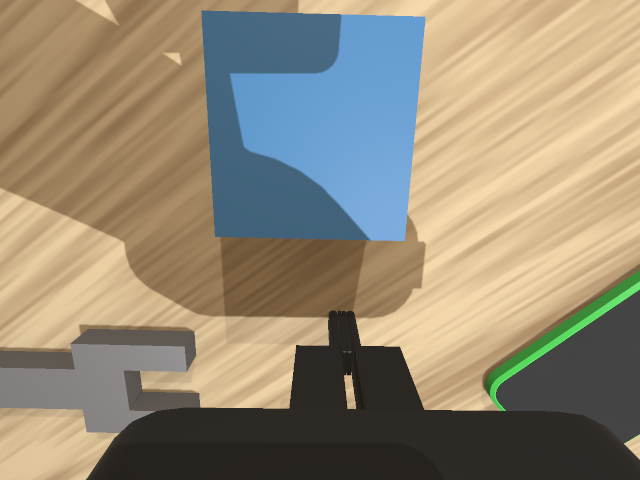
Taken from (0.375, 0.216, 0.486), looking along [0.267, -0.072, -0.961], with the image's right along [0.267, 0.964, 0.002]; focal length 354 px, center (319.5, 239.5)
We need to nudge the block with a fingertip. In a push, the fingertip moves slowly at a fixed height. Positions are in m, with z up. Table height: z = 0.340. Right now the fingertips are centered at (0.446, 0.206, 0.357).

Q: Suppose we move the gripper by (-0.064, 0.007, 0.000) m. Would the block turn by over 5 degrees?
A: No.
